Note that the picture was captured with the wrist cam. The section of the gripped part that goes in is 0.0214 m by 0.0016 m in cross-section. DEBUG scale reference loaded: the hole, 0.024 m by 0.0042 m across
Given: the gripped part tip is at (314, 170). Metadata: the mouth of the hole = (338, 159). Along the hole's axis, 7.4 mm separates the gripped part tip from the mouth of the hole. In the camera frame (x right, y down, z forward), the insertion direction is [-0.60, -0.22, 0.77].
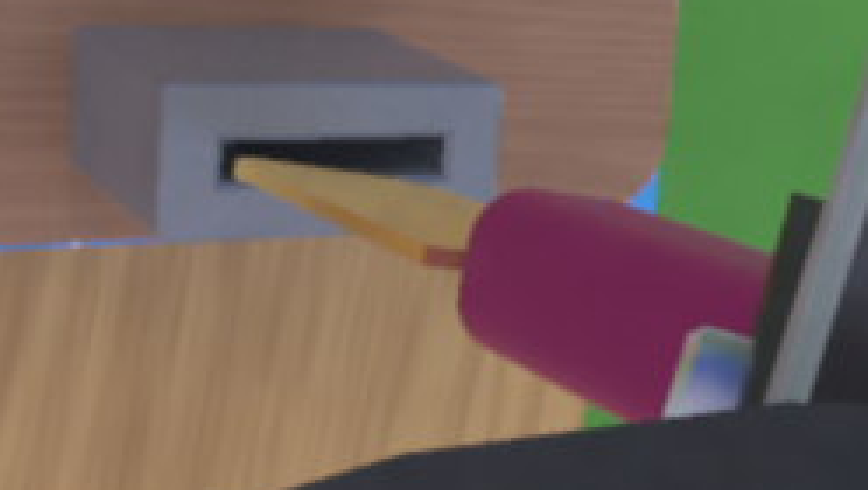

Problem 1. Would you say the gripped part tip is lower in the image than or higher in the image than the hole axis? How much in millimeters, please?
1.4 mm higher
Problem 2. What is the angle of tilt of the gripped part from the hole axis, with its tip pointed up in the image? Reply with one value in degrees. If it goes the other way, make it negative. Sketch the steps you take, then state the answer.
Tip at (314, 170)
50 mm back along its center line: (533, 264)
If it were straight, that would be at (530, 308)
The difference has a component of 41.8 px up in the image
At about 11.66 px/mm, that's 41.8 / 11.66 = 3.6 mm
Its tail end leans asin(3.6 / 50) = 4° that way, so its tip points down in the image
Final answer: -4
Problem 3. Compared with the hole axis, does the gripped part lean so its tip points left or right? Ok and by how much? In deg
1° left
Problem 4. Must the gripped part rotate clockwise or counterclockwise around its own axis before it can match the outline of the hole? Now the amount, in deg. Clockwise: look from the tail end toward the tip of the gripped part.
10° counterclockwise
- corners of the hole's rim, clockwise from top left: (224, 142), (447, 137), (445, 175), (222, 183)
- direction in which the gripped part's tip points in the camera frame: [-0.60, -0.15, 0.78]
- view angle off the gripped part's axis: 22°
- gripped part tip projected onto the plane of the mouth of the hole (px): (289, 155)
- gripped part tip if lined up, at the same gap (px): (364, 175)
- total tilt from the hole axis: 4°
